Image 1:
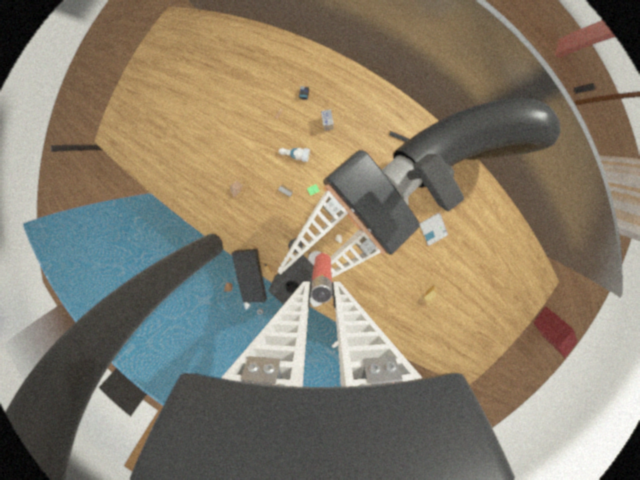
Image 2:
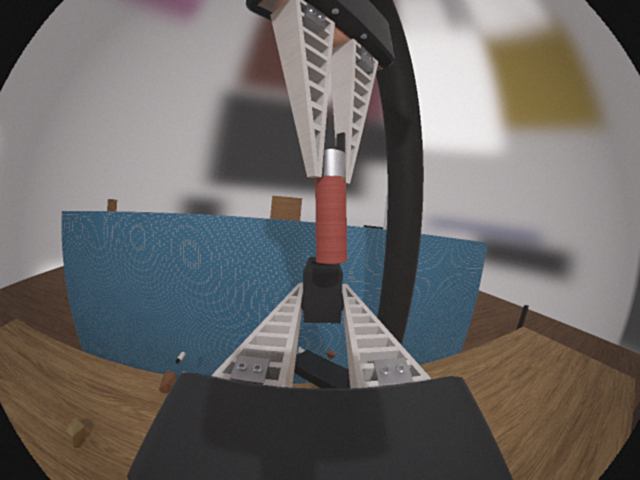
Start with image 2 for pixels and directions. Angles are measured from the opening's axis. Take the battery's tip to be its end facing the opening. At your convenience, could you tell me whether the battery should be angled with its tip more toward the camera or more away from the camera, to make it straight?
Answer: Away
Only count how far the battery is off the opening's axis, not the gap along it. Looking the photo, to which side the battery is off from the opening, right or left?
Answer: Right
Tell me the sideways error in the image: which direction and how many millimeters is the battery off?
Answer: Right, 6 mm
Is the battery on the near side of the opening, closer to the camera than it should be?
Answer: Yes
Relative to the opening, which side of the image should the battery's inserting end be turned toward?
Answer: Left
